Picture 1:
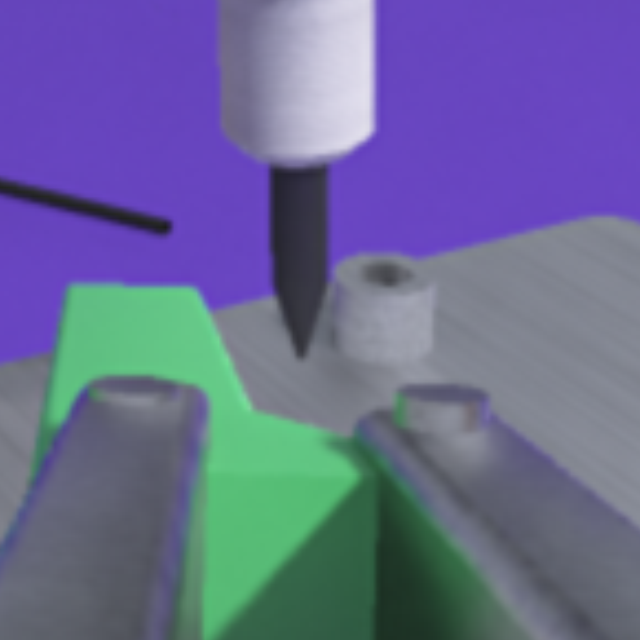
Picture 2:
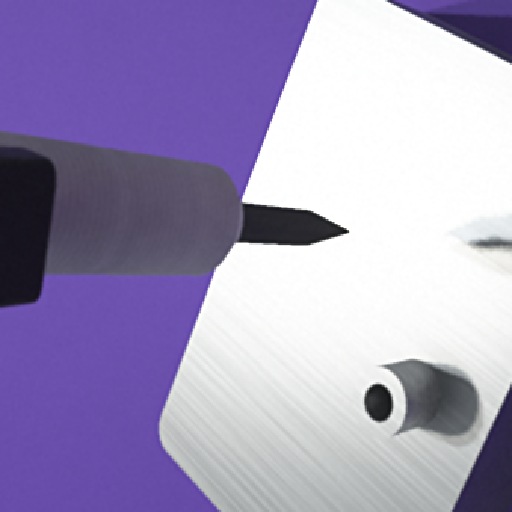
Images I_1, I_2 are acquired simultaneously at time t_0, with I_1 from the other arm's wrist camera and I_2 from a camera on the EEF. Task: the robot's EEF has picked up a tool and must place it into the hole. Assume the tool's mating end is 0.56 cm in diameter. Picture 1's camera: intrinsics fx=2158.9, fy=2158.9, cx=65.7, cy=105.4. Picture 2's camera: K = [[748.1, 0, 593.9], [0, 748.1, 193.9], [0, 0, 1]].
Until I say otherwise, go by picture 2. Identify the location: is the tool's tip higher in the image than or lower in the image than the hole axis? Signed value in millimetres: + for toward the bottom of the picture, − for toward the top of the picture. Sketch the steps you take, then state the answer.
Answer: Tip at (348, 231), hole at (378, 402)
Gap along the axis ≈ 2.6 mm
Pushed straight in, it lands at (361, 231)
Its miss has a component of 172.0 px toward the top of the picture
Scale that way ≈ 6.42 px/mm
Offset = 172.0 / 6.42 = 26.8 mm
Final answer: -26.8
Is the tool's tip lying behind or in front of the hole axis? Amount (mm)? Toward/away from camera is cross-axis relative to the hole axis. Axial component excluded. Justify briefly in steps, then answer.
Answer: Picture 2: tip at (348, 231), hole at (378, 402)
Picture 1: tip at (301, 357), hole at (384, 274)
Let g be the gap along the axis, d the offset away from picture 2's camera, and s the offset downward in picture 2
s ≈ -26.8 mm
In picture 2 it looks -0.8 mm out along the axis: 0.7 g + 0.7 d + 0.11 s = -0.8
In picture 1 it looks -8.7 mm out along the axis: 0.9 g - 0.13 d + 0.41 s = -8.7
Solving: g = 2.6 mm, d = 0.5 mm
Final answer: 0.5 mm behind
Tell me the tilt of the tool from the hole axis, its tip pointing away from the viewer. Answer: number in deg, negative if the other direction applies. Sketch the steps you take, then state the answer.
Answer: If it were straight, the tool would be seen about 46° from end-on
It's seen about 45° from end-on
Its back end leans 46 - 45 = 1° toward the viewer, so its tip points away from the viewer
Final answer: 1
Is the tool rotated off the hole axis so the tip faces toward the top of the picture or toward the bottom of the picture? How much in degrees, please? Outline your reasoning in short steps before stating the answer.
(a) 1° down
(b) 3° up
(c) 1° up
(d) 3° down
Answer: Tip at (348, 231)
30 mm back along its center line: (164, 216)
If it were straight, that would be at (161, 230)
The difference has a component of 13.1 px toward the top of the picture
At about 8.21 px/mm, that's 13.1 / 8.21 = 1.6 mm
Its back end leans asin(1.6 / 30) = 3° that way, so its tip points toward the bottom of the picture
Final answer: d
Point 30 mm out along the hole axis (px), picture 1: (396, 14)
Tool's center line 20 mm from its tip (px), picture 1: (298, 174)
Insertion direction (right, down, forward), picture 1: [0.01, 0.93, 0.36]
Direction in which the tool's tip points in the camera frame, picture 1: [0.06, 0.92, 0.39]
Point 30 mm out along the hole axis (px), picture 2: (197, 452)
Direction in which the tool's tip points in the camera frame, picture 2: [0.45, 0.11, 0.89]
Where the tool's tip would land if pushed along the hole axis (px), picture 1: (300, 381)
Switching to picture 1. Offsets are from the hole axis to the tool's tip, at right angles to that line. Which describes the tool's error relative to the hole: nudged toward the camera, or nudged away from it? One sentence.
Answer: It's nudged toward the camera.
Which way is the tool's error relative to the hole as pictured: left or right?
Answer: Left
